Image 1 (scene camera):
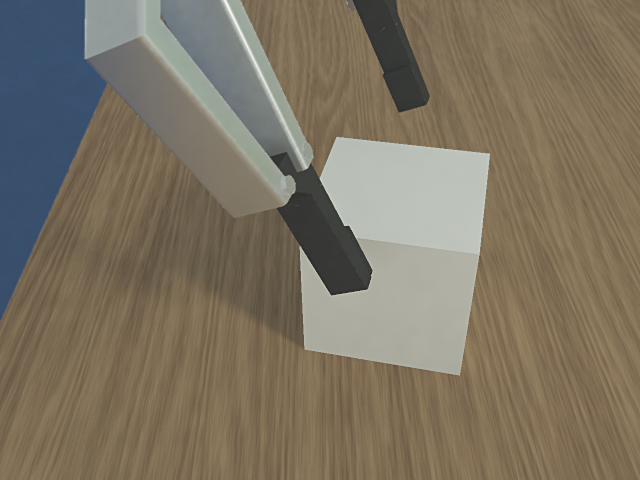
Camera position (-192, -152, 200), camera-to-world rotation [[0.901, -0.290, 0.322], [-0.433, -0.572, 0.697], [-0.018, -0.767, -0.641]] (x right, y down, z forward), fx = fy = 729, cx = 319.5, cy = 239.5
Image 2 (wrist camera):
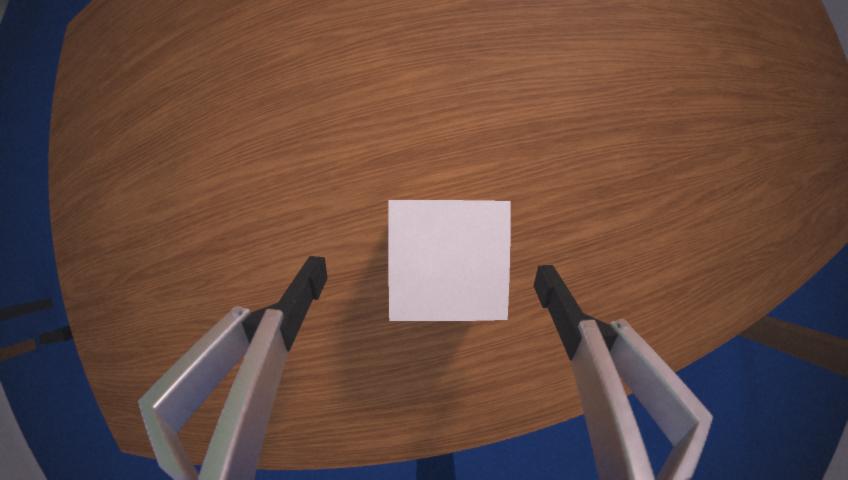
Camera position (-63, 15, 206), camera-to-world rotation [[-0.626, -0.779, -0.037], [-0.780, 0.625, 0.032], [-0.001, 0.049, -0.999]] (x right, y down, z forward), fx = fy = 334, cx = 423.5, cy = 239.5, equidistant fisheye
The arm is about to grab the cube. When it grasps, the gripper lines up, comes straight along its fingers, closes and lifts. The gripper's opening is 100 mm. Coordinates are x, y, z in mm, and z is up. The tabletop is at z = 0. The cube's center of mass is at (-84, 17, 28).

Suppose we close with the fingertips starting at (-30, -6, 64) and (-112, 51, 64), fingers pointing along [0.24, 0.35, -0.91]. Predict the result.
The fingers miss it, and close on air.
